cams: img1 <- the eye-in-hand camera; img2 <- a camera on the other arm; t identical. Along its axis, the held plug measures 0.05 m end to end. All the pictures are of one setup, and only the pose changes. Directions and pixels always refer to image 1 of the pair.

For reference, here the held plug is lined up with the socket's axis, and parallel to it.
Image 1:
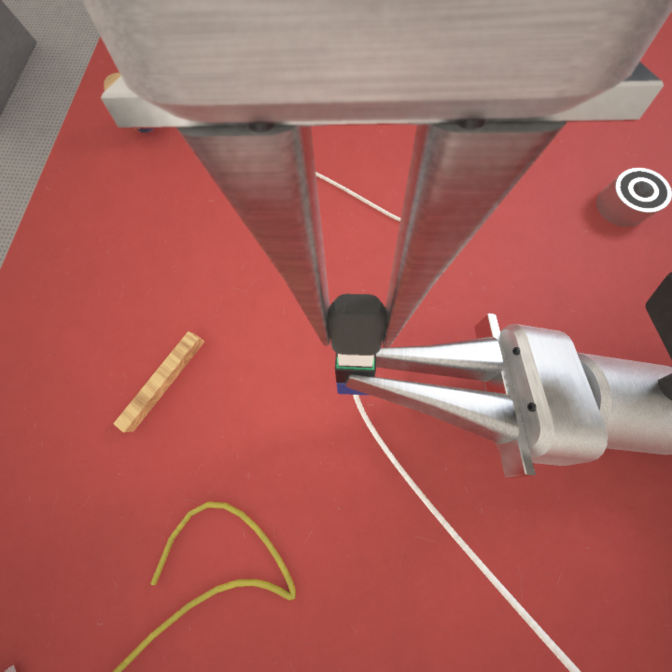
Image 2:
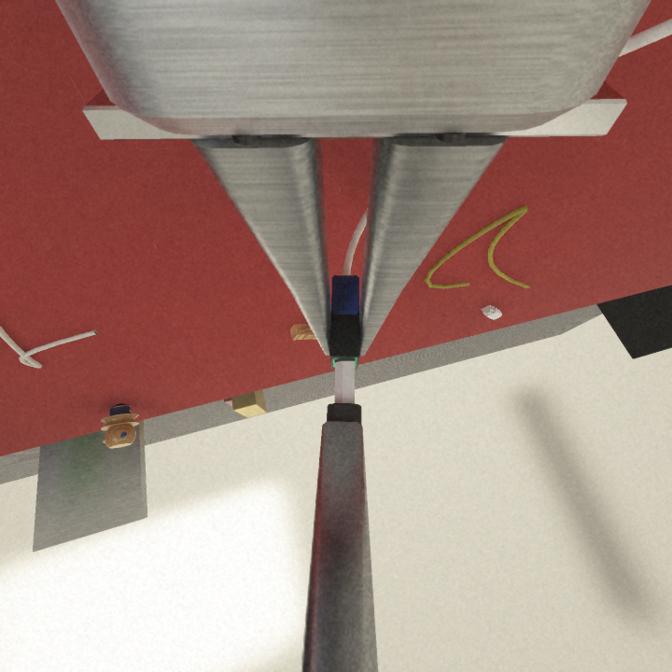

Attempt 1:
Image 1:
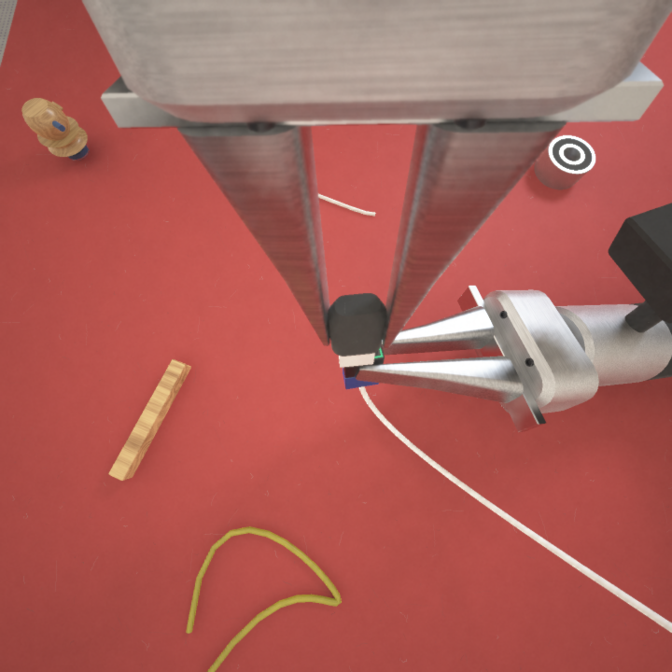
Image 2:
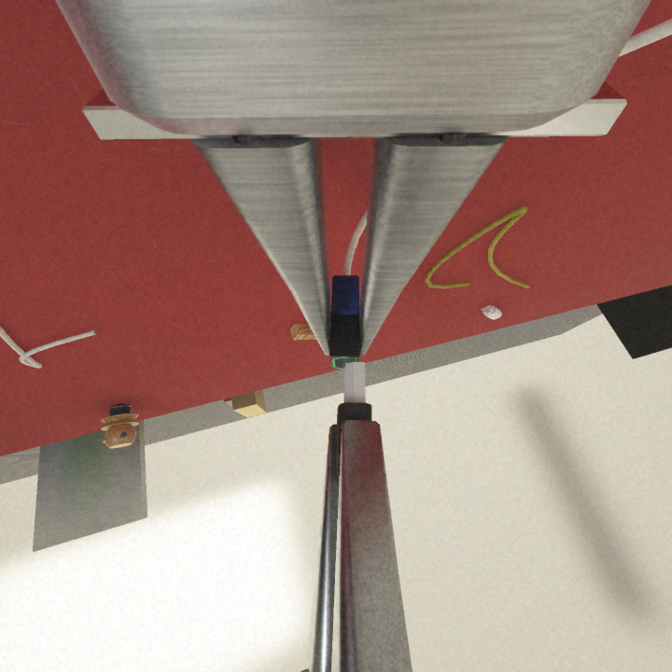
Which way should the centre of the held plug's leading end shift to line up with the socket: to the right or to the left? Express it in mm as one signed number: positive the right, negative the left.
+3.6

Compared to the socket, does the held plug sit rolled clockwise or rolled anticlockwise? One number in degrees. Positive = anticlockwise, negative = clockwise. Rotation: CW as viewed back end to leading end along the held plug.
-3.9

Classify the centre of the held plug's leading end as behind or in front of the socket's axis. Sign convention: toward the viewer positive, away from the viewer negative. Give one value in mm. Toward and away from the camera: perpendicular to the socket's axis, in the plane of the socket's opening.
+5.2
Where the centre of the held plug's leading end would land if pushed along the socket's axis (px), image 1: [355, 359]

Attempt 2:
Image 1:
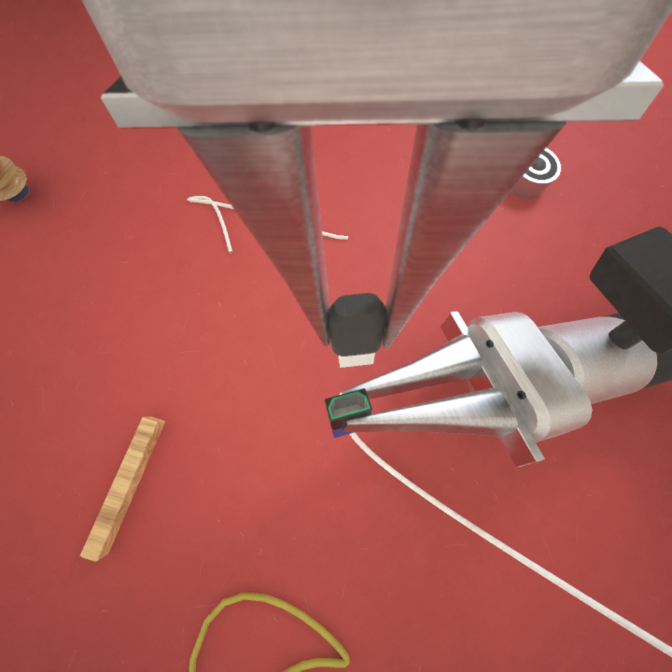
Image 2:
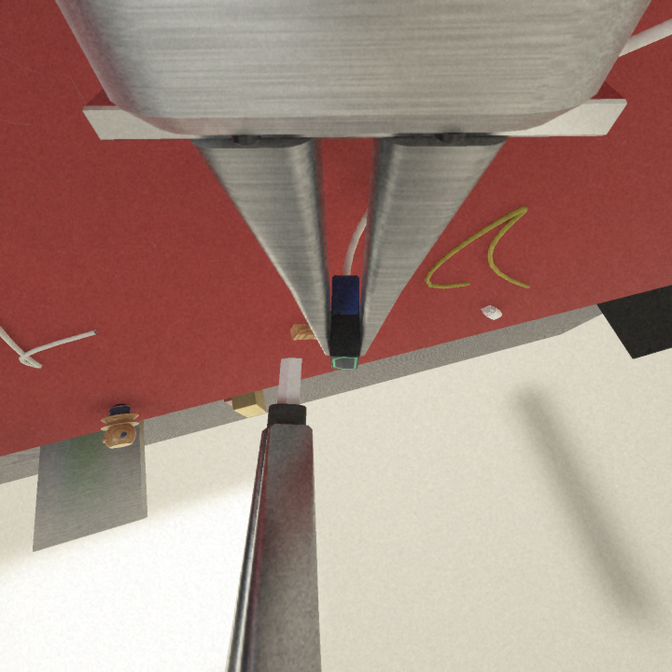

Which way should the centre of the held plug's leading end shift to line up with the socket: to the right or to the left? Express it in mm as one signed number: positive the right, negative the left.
-3.7

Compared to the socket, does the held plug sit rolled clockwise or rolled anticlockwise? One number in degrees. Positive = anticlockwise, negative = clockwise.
-9.3

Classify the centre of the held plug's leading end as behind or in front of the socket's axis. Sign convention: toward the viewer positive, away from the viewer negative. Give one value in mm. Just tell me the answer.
-24.2
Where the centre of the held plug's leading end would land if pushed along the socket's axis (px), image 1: [355, 361]

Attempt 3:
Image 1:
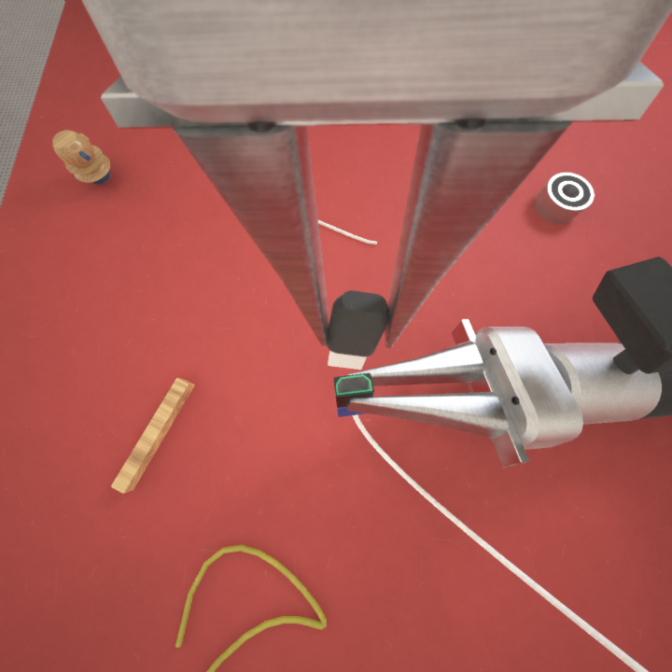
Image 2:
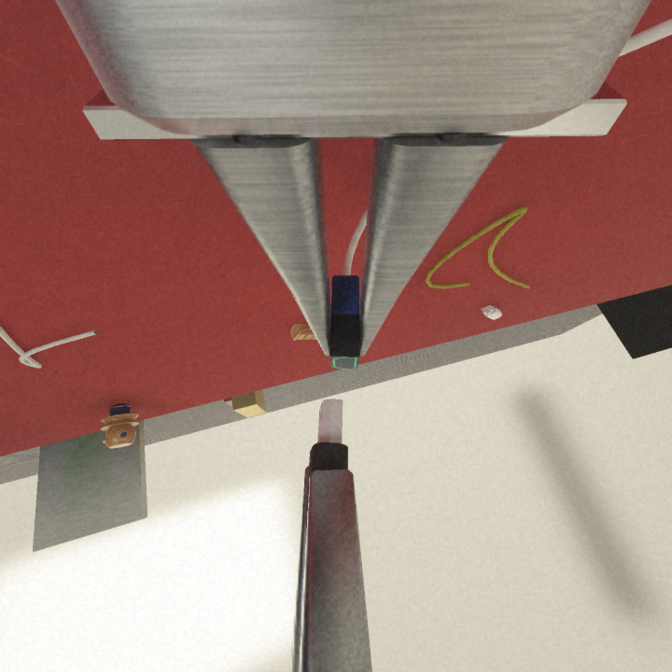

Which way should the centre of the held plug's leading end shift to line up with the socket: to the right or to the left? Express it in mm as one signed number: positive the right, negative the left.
+4.6

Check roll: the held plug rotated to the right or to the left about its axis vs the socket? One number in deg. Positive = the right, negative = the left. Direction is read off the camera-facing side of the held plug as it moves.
-10.1

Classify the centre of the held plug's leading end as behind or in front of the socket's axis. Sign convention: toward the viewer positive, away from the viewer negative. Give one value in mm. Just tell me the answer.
-5.7
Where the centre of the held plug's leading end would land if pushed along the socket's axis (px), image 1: [345, 375]

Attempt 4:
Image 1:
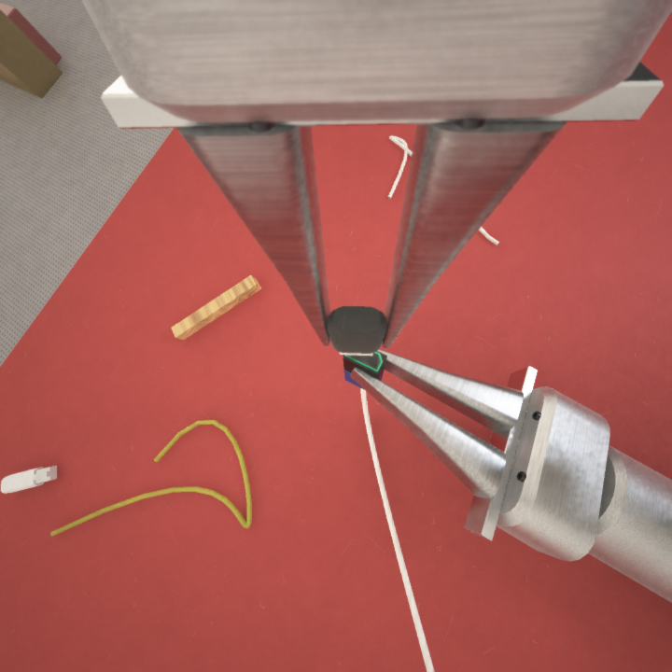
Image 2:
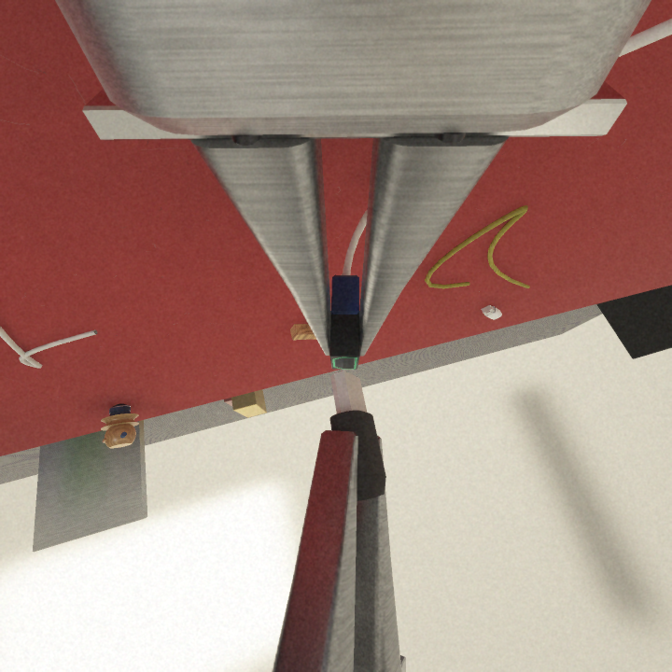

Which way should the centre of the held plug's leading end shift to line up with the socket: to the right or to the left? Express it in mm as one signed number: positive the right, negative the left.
+5.0

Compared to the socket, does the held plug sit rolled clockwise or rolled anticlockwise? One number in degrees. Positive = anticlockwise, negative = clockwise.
+25.4

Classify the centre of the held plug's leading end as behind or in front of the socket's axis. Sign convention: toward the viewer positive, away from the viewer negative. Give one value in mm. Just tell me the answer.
-2.4
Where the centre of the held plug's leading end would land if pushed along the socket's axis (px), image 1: [356, 351]

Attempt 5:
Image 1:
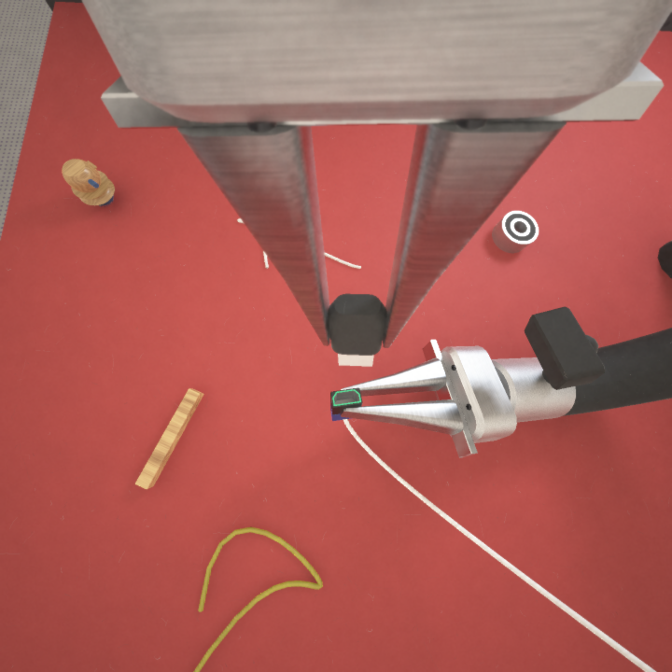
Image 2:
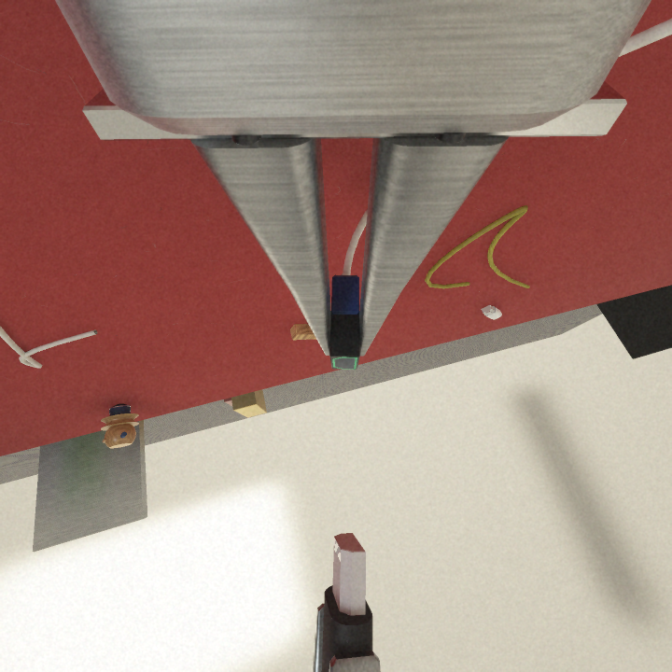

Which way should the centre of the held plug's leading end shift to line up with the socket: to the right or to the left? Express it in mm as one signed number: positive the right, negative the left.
-1.7

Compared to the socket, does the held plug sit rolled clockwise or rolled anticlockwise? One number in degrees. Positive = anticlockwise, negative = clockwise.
-12.4

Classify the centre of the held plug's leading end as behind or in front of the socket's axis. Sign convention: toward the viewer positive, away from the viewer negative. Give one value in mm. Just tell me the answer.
+1.4
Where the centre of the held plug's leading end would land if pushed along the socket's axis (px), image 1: [348, 399]
